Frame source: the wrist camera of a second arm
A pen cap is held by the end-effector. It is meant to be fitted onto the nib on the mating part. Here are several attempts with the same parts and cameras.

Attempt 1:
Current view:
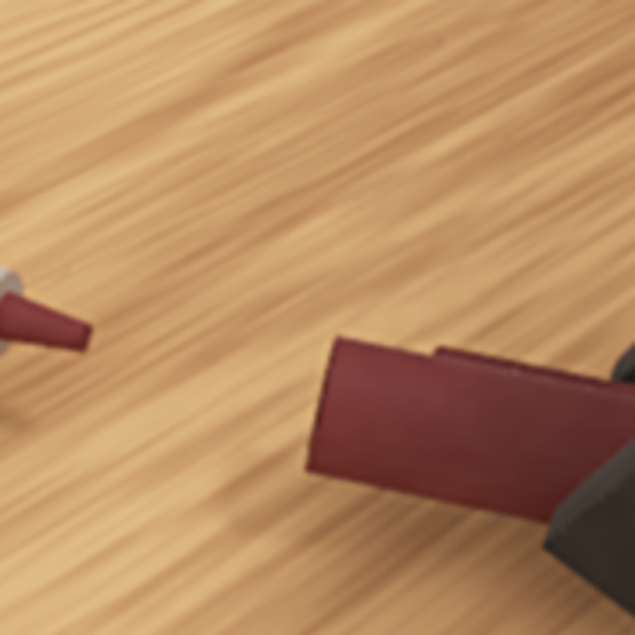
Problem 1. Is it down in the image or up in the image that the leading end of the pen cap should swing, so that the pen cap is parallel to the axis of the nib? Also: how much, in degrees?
3° up
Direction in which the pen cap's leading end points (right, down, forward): [-0.97, -0.22, 0.09]

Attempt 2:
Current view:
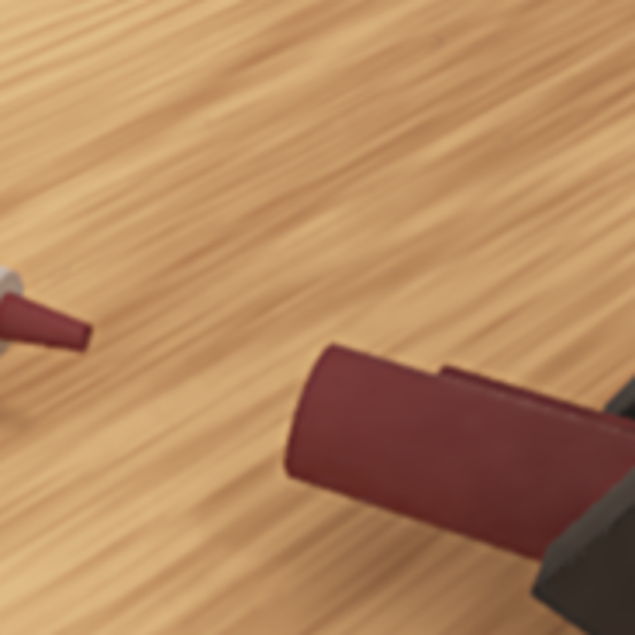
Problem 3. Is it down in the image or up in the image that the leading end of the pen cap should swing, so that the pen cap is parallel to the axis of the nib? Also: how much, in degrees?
2° down
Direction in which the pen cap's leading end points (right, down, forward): [-0.90, -0.33, 0.30]

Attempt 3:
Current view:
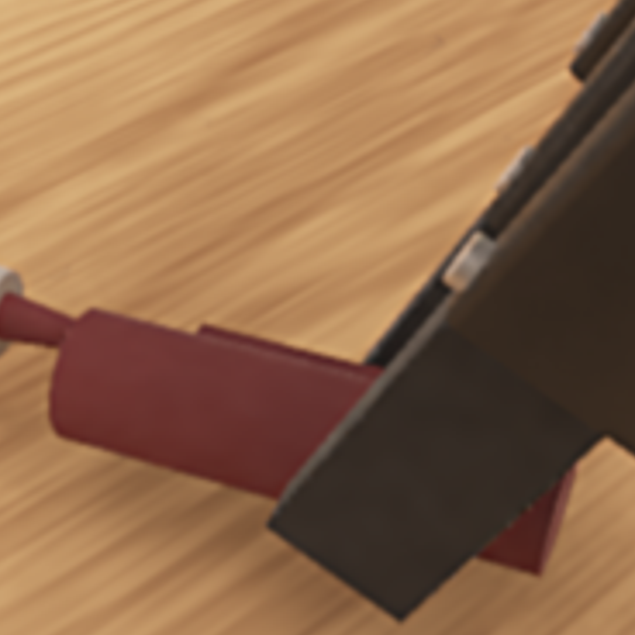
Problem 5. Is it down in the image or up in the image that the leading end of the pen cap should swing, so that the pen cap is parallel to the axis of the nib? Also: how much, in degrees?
1° up
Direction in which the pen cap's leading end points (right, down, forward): [-0.90, -0.28, 0.33]

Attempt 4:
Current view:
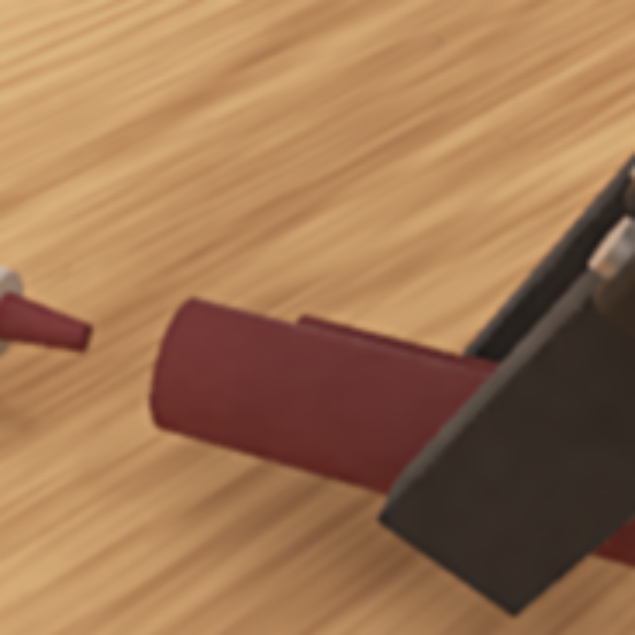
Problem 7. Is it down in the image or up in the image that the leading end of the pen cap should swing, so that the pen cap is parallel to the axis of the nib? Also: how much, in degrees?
0°
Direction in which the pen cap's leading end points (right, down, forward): [-0.90, -0.29, 0.32]

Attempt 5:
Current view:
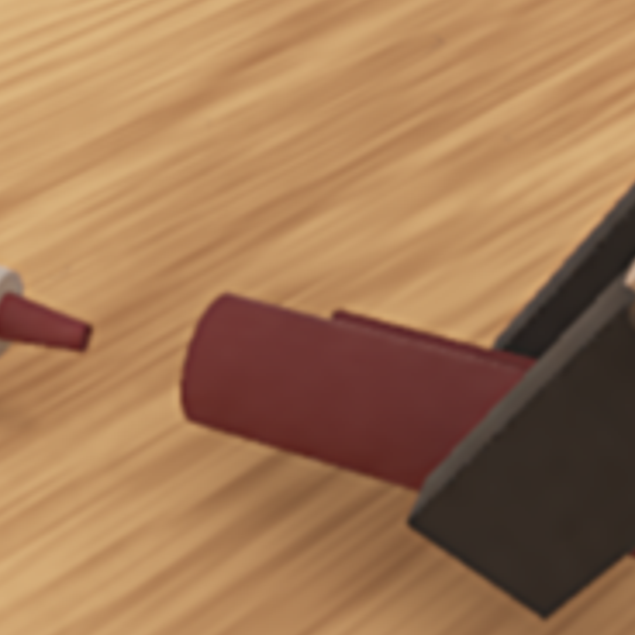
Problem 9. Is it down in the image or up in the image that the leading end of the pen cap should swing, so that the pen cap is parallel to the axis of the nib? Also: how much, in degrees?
1° down
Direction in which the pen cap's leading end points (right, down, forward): [-0.87, -0.30, 0.39]

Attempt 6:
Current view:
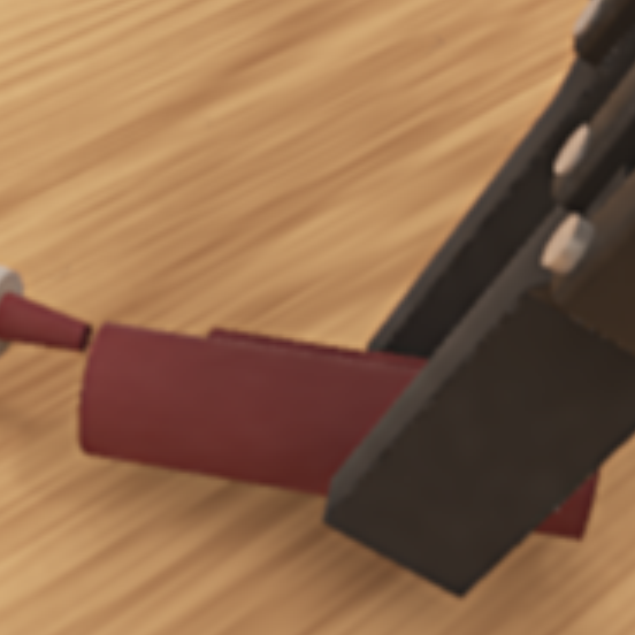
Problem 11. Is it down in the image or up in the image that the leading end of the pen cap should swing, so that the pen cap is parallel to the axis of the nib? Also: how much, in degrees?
6° up
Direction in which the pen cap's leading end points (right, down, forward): [-0.96, -0.18, 0.20]

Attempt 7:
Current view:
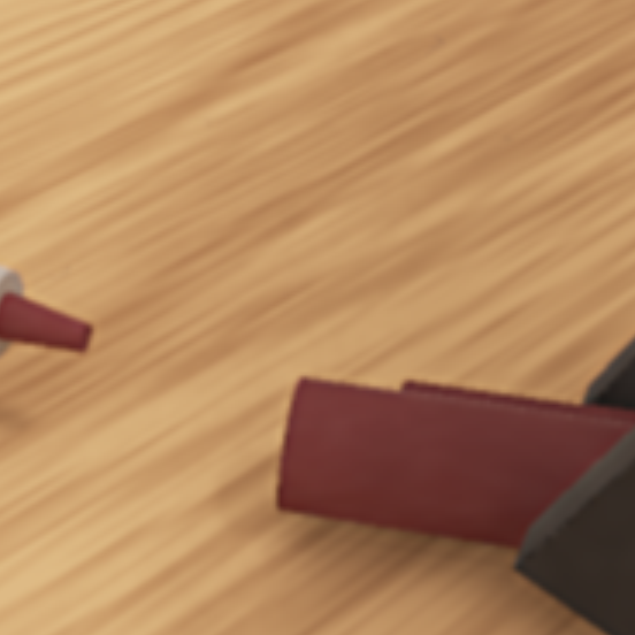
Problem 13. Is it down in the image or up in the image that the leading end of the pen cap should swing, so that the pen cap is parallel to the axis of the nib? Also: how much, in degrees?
7° up
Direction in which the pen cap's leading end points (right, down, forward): [-0.97, -0.16, 0.20]

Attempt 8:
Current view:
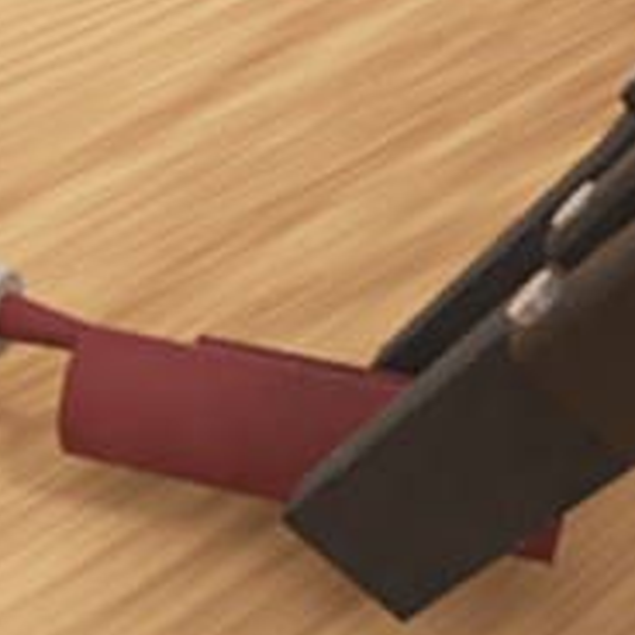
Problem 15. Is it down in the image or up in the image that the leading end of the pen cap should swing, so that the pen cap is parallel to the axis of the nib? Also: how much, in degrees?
4° up
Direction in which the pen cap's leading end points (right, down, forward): [-0.94, -0.23, 0.25]
